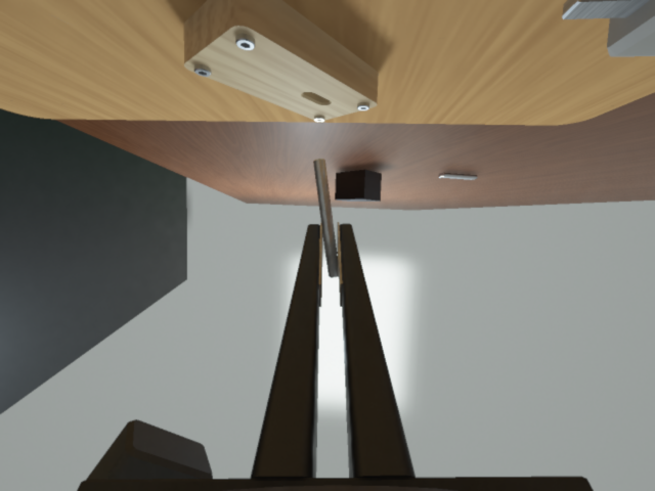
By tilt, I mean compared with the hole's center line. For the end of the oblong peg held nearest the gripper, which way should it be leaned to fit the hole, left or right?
left
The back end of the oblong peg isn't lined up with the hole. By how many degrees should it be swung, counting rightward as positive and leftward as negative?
-9°
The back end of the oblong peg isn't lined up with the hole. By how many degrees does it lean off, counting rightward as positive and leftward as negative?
+9°
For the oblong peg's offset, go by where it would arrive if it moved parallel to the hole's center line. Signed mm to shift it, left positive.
2 mm
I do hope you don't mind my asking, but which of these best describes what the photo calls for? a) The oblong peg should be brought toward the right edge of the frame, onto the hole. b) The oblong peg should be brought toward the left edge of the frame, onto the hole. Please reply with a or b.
b
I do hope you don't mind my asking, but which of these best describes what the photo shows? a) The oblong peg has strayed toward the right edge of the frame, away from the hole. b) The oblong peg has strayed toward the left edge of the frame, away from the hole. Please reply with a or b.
a
